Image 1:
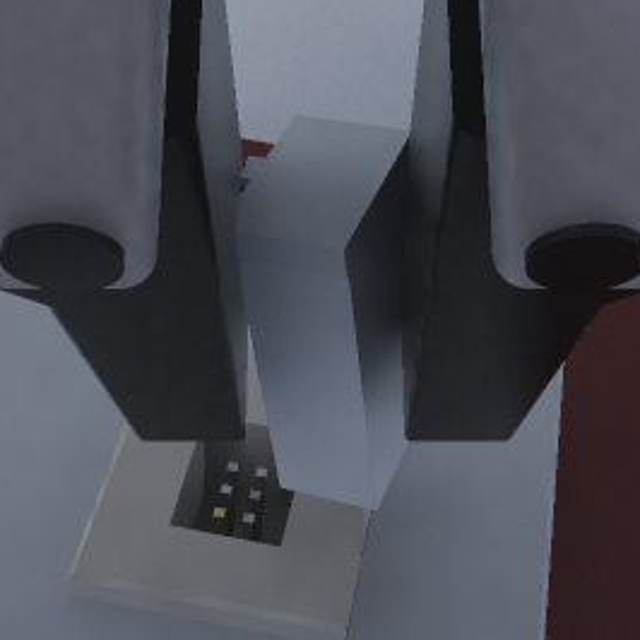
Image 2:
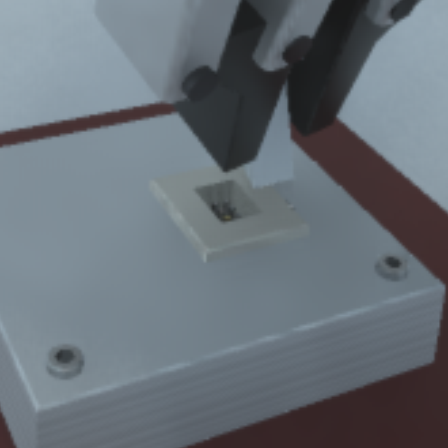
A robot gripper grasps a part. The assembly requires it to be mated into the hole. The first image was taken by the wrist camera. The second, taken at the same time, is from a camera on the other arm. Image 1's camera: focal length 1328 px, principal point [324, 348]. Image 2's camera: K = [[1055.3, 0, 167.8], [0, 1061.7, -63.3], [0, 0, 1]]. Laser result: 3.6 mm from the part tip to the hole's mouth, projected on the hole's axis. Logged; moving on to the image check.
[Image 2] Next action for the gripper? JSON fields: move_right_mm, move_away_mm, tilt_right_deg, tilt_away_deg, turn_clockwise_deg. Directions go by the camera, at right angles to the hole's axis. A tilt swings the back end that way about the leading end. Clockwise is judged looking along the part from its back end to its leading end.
{"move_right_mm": -5.4, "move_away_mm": -4.6, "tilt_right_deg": 9, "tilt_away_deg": 6, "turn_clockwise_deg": -12}

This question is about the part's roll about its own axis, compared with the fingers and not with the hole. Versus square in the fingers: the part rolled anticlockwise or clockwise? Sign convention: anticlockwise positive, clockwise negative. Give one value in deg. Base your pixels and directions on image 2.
-22

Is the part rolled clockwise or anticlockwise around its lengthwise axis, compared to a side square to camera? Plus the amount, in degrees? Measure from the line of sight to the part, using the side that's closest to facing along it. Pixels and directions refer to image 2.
anticlockwise, 15°
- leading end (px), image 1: [353, 450]
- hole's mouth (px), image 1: [241, 477]
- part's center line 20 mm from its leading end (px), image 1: [321, 205]
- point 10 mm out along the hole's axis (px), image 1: [247, 374]
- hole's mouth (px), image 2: [227, 200]
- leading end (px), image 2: [265, 167]
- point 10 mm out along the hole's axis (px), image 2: [231, 144]
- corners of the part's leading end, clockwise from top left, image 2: [237, 156], [275, 146], [294, 179], [254, 190]
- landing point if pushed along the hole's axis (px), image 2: [263, 187]
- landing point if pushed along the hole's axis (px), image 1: [348, 485]
